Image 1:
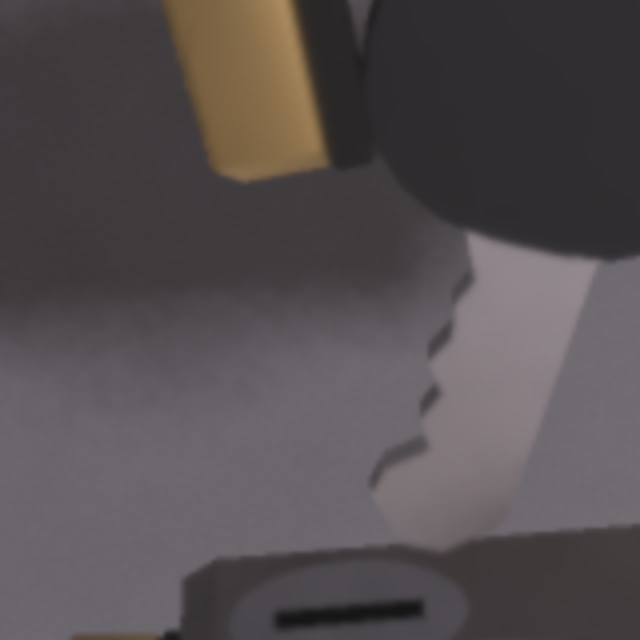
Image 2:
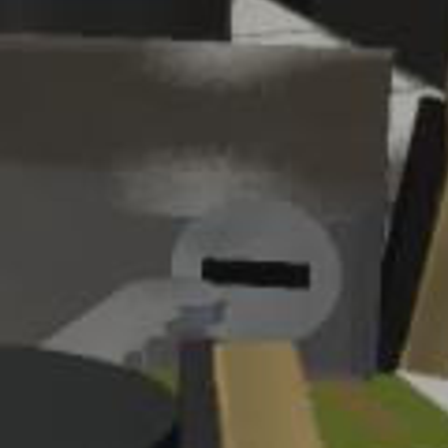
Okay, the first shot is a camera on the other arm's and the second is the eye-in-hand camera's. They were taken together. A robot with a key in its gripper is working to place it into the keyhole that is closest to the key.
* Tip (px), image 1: (421, 538)
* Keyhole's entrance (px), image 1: (349, 615)
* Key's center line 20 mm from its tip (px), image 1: (515, 259)
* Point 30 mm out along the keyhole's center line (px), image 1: (311, 152)
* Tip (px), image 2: (195, 290)
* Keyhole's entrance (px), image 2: (256, 273)
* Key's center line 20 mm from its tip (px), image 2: (90, 367)
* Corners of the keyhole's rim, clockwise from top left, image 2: (202, 257), (310, 263), (309, 289), (202, 283)
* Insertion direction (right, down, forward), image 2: [0.12, -0.44, 0.89]
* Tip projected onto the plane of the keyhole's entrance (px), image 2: (201, 260)
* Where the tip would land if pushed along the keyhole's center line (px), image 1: (426, 615)
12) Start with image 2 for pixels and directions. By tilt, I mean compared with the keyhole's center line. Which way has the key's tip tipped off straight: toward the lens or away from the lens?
Away from the lens, by 5.8°.
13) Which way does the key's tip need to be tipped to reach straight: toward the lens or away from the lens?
Toward the lens, by 5.8°.
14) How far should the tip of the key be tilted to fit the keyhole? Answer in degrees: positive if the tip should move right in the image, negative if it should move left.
-19.6°
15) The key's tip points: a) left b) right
b
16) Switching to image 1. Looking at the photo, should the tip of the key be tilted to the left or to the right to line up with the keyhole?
To the right.
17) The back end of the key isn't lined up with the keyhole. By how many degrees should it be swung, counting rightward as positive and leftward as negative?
-18.7°
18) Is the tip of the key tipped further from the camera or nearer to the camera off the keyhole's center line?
Further
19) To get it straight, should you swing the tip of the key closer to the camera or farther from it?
closer
